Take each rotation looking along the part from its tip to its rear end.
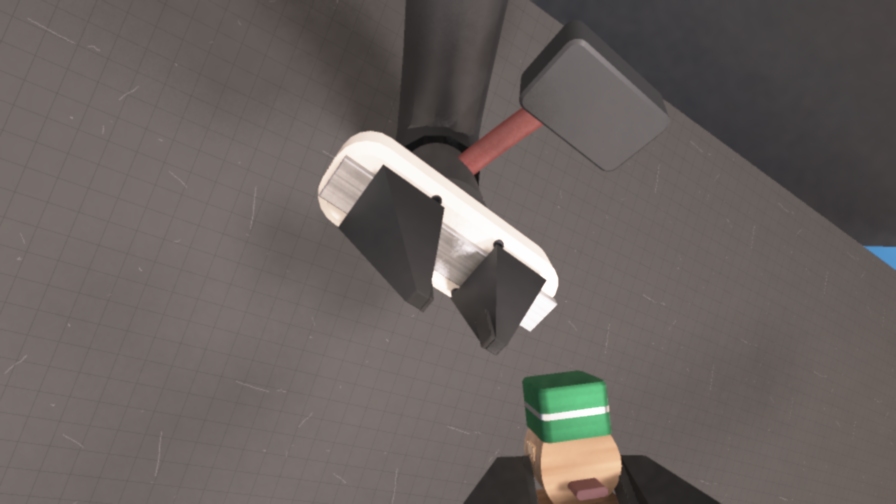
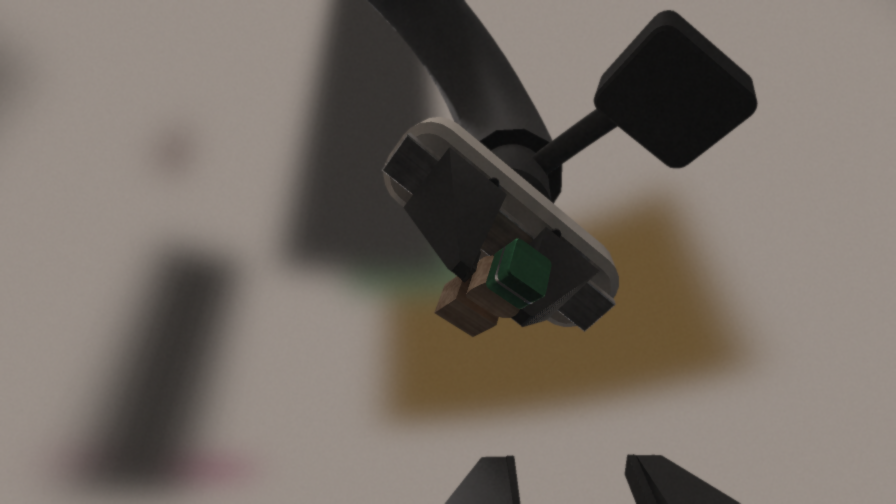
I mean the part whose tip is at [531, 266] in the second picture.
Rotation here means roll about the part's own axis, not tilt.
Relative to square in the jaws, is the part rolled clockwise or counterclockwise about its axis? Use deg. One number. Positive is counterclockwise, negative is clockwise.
+9
